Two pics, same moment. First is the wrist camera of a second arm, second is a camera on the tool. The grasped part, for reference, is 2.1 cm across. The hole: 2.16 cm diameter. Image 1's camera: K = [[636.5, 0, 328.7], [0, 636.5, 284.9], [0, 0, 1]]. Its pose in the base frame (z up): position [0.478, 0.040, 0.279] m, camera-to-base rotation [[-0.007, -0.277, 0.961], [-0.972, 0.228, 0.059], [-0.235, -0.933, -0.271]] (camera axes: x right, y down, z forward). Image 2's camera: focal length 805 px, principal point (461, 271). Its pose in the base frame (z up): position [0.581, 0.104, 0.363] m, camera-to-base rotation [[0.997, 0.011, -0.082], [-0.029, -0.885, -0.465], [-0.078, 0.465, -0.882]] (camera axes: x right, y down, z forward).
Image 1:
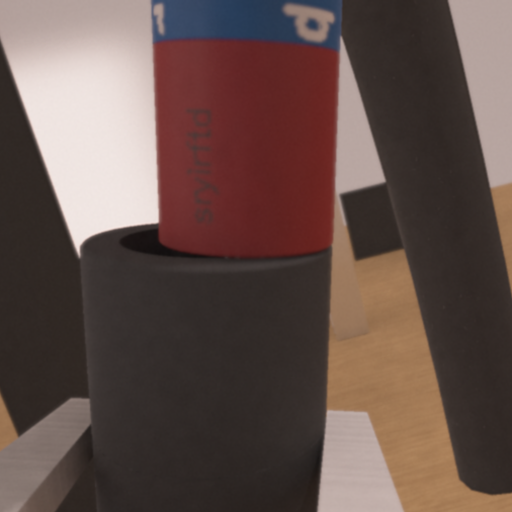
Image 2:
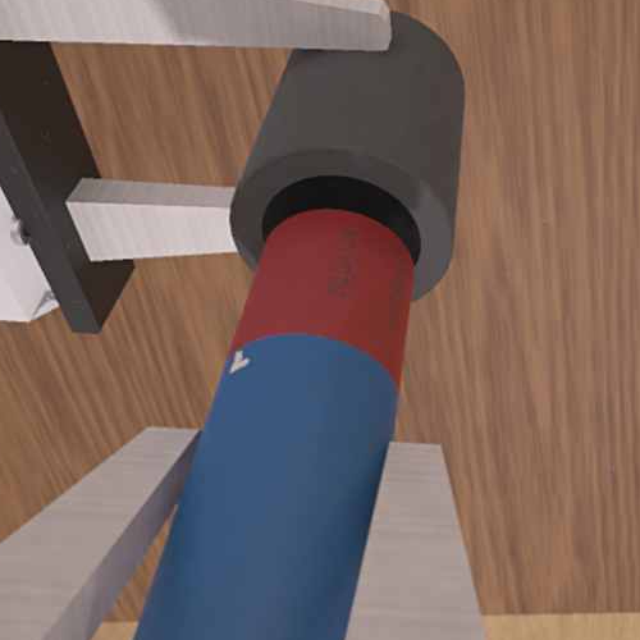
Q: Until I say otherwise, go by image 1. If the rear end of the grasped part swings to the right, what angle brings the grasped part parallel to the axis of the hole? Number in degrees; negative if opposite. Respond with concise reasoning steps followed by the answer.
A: Tip at (247, 241)
20 mm back along its center line: (247, 69)
If it were straight, that would be at (247, 69)
The difference has a component of 0.0 px to the left
At about 8.8 px/mm, that's 0.0 / 8.8 = 0.0 mm
Its rear end leans asin(0.0 / 20) = 0° that way
=> 0

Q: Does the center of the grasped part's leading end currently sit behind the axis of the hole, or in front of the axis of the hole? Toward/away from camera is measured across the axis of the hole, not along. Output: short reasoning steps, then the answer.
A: Image 1: tip at (247, 241), hole at (210, 239)
Image 2: tip at (339, 266), hole at (341, 239)
Let g be the gap along the axis, d the offset away from image 1's camera, and s the offset to the right in image 1
s ≈ 4.6 mm
In image 1 it looks -0.2 mm out along the axis: 0.98 g + 0.19 d - 0.01 s = -0.2
In image 2 it looks 0.5 mm across the axis (right is positive): 0.89 d + 0.45 s = 0.5
Solving: g = 0.2 mm, d = -1.8 mm
=> in front

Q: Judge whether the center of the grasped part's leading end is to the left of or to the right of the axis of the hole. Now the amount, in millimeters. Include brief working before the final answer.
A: Tip at (247, 241), hole at (210, 239)
Gap along the axis ≈ 0.1 mm
Pushed straight in, it lands at (247, 242)
Its miss has a component of 37.5 px to the right
Scale that way ≈ 8.2 px/mm
Offset = 37.5 / 8.2 = 4.6 mm
=> right, 4.6 mm
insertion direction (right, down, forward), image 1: [-0.03, 0.97, 0.25]
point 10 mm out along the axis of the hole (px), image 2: (329, 291)
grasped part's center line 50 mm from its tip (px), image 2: (257, 628)
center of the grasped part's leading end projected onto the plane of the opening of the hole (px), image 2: (339, 265)
